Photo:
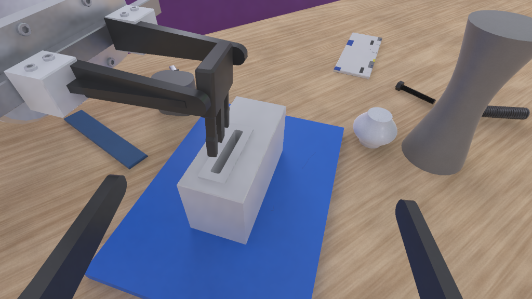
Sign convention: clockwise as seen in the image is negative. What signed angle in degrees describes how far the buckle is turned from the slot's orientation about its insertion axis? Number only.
11
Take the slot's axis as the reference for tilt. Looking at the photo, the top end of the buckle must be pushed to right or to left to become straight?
left
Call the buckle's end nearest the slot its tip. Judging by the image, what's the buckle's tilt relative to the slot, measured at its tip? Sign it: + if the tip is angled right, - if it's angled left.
-4°
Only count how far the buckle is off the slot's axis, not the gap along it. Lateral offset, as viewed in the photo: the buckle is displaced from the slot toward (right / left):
Left
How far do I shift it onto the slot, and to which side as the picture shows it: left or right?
3.6 mm to the right
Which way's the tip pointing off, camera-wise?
Toward the camera.
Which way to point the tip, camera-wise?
Away from the camera.
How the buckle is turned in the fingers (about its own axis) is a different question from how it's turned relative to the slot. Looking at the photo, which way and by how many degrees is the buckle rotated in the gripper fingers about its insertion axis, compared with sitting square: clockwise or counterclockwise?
counterclockwise, 11°
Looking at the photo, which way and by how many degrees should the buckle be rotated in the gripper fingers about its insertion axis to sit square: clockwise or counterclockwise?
clockwise, 11°
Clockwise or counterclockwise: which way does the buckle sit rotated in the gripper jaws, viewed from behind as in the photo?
Counterclockwise
